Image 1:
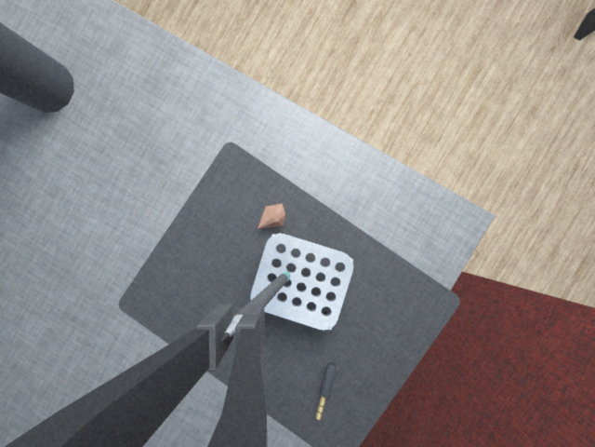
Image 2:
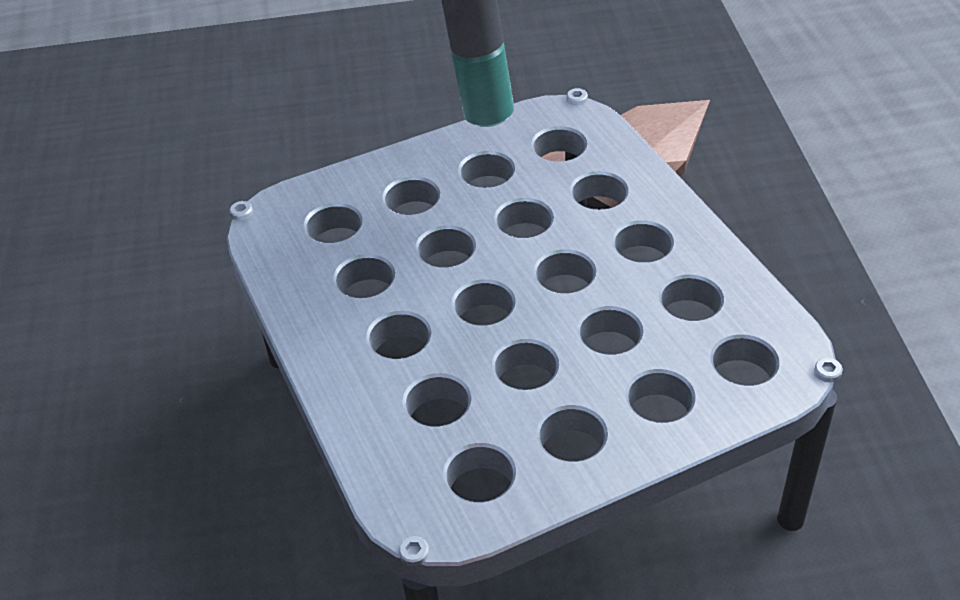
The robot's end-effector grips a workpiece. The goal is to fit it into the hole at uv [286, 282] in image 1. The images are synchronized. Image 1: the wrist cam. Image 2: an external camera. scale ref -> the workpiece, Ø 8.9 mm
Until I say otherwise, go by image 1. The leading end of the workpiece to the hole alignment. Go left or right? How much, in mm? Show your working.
Leading end at (286, 275), hole at (286, 282)
Gap along the axis ≈ 23.4 mm
Pushed straight in, it lands at (287, 271)
Its miss has a component of 0.6 px right
Scale that way ≈ 0.95 px/mm
Offset = 0.6 / 0.95 = 0.6 mm
Final answer: left, 0.6 mm
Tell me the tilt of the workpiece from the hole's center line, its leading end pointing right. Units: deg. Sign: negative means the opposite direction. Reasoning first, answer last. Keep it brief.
Leading end at (286, 275)
50 mm back along its center line: (273, 288)
If it were straight, that would be at (282, 288)
The difference has a component of 9.4 px left
At about 1.3 px/mm, that's 9.4 / 1.3 = 7.2 mm
Its tail end leans asin(7.2 / 50) = 8° that way, so its leading end points right
Final answer: 8
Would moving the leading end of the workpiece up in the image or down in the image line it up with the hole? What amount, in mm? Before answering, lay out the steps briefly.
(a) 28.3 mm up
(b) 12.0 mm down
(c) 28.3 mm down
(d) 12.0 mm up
Leading end at (286, 275), hole at (286, 282)
Gap along the axis ≈ 23.4 mm
Pushed straight in, it lands at (287, 271)
Its miss has a component of 11.4 px up in the image
Scale that way ≈ 0.95 px/mm
Offset = 11.4 / 0.95 = 12.0 mm
Final answer: b
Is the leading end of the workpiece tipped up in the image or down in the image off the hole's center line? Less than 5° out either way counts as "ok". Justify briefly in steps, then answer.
Leading end at (286, 275)
50 mm back along its center line: (273, 288)
If it were straight, that would be at (282, 288)
The difference has a component of 0.5 px down in the image
At about 1.31 px/mm, that's 0.5 / 1.31 = 0.4 mm
Its tail end leans asin(0.4 / 50) = 0° that way
Final answer: ok
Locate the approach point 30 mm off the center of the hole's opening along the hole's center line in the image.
(285, 289)
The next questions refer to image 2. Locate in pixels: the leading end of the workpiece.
(489, 116)
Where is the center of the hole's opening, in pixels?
(445, 246)
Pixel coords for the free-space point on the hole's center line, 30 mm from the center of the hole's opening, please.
(432, 115)
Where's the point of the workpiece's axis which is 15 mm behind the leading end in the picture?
(476, 39)
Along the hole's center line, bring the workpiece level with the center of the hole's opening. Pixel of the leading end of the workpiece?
(495, 216)
